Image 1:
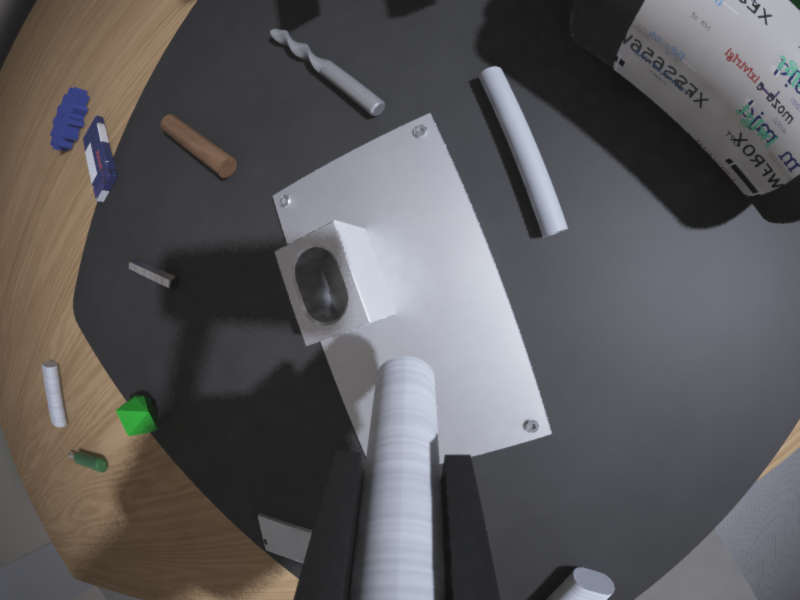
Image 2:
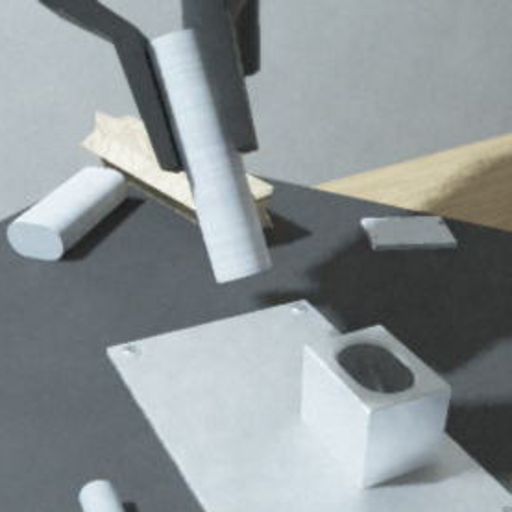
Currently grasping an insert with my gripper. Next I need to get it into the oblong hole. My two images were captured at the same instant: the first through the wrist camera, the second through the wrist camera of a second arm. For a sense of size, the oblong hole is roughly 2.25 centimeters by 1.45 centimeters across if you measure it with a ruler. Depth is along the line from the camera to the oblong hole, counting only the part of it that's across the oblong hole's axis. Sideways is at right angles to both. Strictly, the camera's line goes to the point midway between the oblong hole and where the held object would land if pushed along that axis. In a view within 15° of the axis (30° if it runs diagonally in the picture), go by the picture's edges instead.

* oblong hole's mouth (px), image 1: (318, 284)
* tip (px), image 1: (404, 392)
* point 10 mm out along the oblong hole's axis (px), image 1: (299, 286)
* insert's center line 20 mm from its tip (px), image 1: (402, 458)
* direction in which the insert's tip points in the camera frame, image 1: [0.03, -0.47, 0.88]
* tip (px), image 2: (245, 273)
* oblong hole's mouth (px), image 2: (375, 364)
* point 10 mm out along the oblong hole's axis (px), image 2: (379, 329)
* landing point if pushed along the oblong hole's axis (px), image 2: (245, 316)
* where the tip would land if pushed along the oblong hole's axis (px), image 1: (418, 378)

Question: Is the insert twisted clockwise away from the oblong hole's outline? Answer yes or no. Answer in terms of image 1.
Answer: Yes

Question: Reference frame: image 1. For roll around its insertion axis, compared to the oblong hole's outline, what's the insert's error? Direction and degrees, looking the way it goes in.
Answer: Clockwise 26.2°

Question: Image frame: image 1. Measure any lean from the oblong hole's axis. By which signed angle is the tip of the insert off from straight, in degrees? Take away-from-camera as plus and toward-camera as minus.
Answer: +4.4°

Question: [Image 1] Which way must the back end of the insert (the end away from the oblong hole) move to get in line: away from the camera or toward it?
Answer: Away from the camera

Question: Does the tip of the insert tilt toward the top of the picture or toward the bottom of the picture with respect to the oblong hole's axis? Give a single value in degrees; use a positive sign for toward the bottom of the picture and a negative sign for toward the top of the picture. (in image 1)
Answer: -27.8

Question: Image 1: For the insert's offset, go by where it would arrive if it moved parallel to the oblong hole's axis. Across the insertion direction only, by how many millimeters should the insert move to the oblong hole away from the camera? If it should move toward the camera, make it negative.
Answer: +18.1 mm

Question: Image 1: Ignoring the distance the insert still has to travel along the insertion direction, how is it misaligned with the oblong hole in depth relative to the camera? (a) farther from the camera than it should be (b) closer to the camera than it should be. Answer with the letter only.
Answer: b

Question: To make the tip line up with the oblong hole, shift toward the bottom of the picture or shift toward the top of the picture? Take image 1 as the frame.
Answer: up

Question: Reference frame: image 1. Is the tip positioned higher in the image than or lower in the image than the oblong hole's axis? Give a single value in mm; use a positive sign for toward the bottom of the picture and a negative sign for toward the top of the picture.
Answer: 34.0

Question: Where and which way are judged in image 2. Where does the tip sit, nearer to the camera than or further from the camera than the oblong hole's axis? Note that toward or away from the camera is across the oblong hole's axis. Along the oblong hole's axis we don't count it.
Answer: further
